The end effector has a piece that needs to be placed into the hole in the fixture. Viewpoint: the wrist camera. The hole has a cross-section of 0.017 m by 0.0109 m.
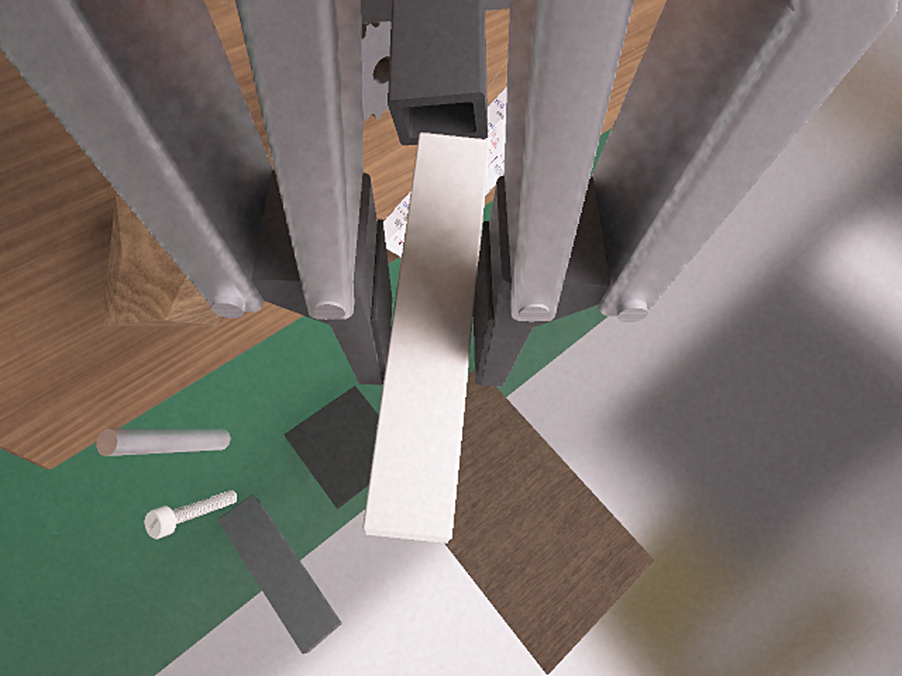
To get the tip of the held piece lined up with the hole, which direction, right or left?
left

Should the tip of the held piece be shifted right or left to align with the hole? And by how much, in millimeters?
3.4 mm left

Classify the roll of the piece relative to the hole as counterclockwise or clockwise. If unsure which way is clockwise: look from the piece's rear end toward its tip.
clockwise

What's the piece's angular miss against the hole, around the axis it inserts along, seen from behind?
9 degrees clockwise

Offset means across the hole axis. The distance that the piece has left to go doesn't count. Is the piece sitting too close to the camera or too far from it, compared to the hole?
Too far

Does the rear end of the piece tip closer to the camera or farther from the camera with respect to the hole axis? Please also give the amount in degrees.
0°

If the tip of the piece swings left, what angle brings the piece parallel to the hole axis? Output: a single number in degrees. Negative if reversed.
6

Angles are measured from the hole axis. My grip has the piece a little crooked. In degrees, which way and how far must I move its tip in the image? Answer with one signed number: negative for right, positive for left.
6°

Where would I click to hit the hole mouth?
[439, 120]

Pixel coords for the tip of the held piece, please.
[454, 147]

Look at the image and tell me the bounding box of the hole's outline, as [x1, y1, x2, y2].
[400, 101, 476, 138]

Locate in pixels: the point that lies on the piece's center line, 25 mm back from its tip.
[442, 241]

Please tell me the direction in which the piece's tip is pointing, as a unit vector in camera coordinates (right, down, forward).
[0.10, -0.95, 0.30]

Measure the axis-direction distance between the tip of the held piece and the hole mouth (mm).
7.0

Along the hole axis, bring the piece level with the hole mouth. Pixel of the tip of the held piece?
[454, 123]
